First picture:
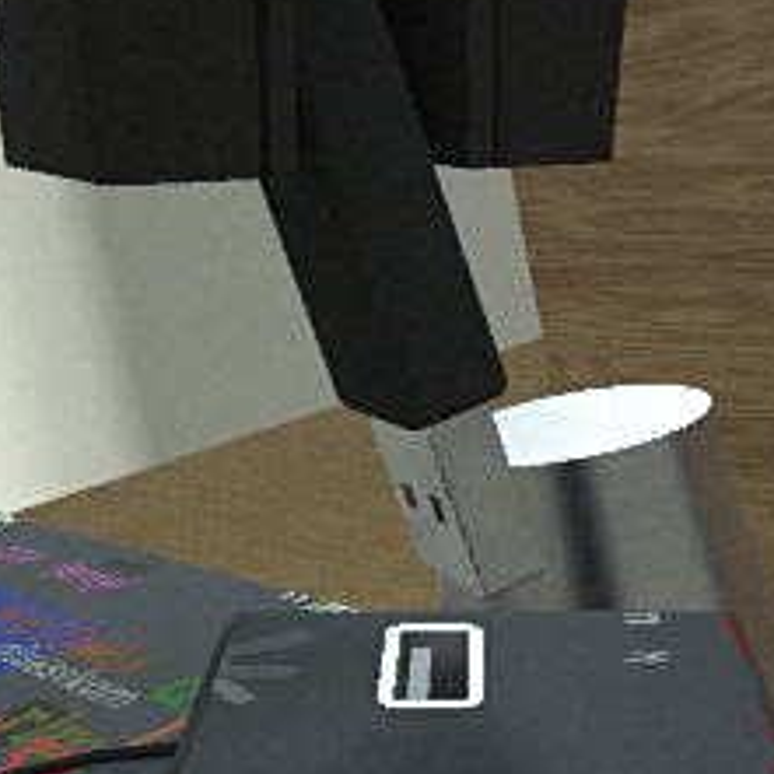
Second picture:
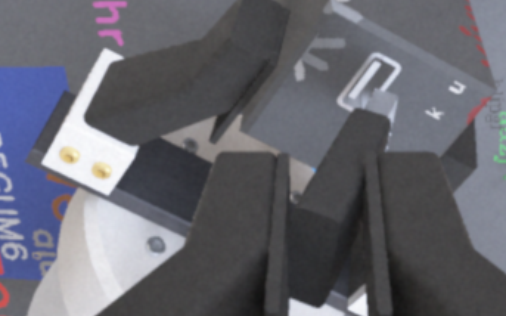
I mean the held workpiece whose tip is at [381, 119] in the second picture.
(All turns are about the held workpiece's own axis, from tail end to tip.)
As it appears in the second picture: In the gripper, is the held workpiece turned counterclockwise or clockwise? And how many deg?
clockwise, 10.3°
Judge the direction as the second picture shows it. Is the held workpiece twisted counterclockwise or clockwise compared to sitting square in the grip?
clockwise
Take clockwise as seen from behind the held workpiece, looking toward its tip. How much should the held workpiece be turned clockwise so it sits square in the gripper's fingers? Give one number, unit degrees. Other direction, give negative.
-10.3
